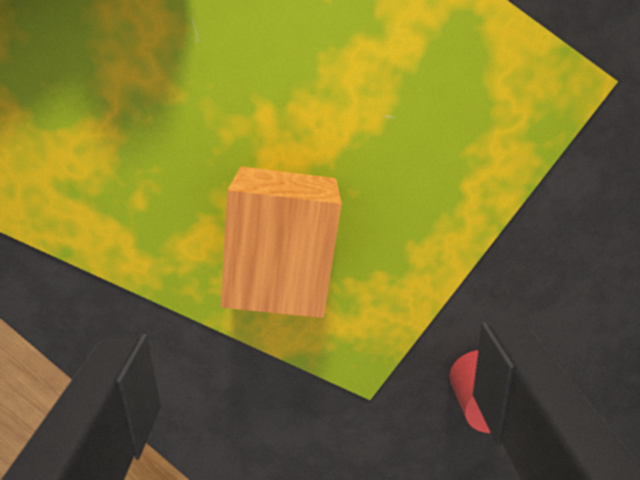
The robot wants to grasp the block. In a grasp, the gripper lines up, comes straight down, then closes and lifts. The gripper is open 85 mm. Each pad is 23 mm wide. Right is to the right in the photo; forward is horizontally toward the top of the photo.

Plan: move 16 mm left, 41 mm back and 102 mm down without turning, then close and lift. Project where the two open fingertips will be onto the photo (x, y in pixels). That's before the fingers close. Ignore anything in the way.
(195, 305) and (364, 300)

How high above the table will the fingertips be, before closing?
20 mm

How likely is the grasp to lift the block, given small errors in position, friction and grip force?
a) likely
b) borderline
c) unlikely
b
